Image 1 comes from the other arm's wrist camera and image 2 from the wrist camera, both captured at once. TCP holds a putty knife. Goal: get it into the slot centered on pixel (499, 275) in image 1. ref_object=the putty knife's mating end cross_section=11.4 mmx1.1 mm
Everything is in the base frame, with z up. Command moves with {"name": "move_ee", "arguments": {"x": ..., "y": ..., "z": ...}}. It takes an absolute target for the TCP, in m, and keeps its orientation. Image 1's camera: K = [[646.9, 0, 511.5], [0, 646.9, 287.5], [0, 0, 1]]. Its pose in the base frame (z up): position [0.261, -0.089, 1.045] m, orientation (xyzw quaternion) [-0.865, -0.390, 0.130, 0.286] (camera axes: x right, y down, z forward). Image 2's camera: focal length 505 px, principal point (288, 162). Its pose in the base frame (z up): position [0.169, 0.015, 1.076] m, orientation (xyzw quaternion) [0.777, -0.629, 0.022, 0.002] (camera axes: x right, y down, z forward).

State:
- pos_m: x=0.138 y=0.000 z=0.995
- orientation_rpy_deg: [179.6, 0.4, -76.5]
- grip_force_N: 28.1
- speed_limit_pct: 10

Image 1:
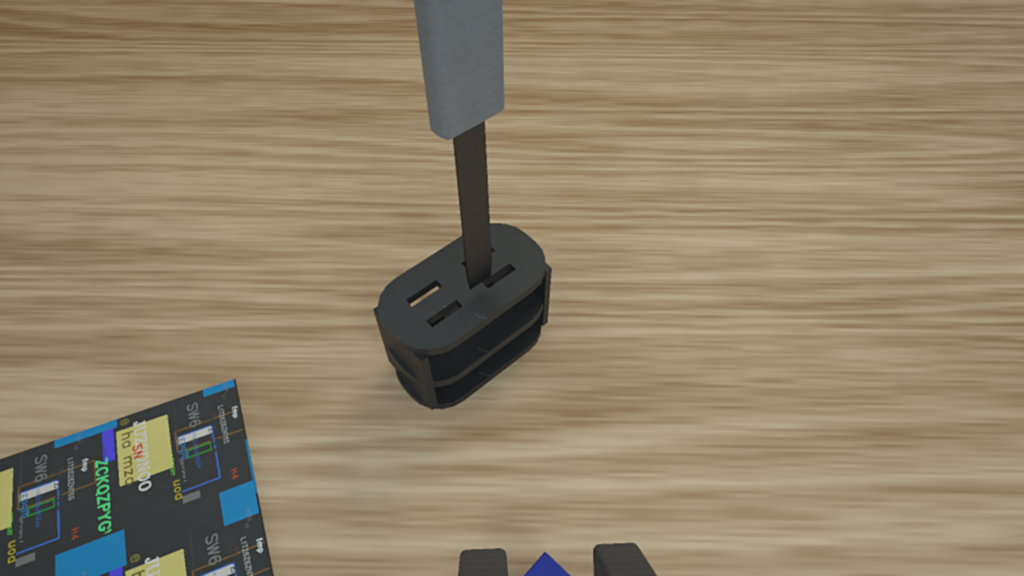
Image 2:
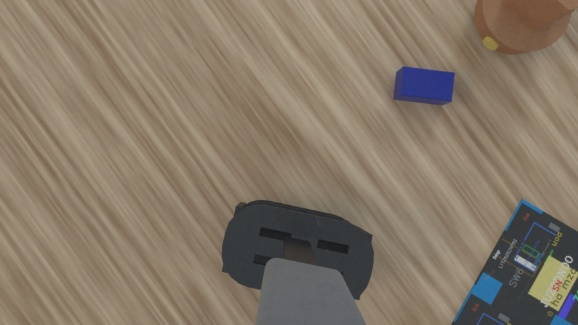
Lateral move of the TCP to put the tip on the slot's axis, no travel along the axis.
{"name": "move_ee", "arguments": {"x": 0.138, "y": 0.010, "z": 0.995}}
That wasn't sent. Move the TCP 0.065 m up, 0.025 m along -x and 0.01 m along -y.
{"name": "move_ee", "arguments": {"x": 0.113, "y": -0.010, "z": 1.060}}
